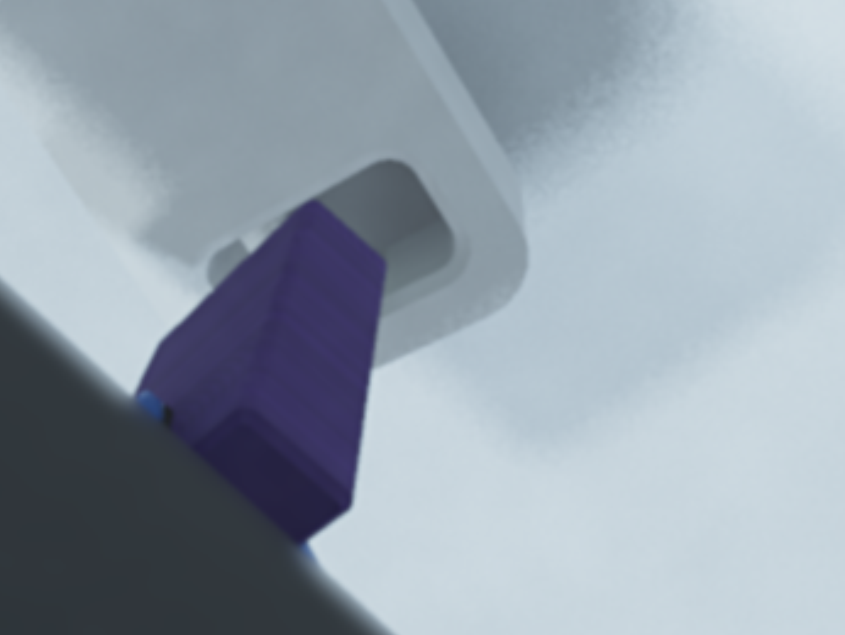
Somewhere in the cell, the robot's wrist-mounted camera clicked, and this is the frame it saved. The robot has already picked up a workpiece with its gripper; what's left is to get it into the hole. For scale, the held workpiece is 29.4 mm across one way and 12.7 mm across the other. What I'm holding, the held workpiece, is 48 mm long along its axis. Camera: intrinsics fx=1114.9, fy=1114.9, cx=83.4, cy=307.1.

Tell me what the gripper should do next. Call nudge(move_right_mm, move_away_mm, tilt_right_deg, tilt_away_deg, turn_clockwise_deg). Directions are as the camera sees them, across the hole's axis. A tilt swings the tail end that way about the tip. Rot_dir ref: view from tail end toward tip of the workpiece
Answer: nudge(5.2, 4.8, -2, -3, 15)
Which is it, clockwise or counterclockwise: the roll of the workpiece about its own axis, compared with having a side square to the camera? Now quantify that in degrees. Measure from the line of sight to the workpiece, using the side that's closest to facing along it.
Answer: Clockwise, 26°
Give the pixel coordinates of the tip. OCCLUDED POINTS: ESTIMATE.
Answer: (267, 305)
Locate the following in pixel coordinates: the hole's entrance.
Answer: (324, 264)
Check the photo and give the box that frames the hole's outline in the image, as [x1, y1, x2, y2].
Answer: [192, 151, 468, 365]
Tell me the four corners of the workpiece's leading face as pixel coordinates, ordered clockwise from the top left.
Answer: (163, 344), (313, 201), (381, 262), (226, 398)
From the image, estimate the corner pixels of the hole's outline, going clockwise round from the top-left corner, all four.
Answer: (192, 267), (399, 151), (468, 260), (257, 365)
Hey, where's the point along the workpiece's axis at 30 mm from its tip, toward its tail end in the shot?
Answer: (222, 439)
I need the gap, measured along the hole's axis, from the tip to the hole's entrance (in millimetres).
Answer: 30.7 mm
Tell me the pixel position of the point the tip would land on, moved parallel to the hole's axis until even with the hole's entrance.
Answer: (301, 223)
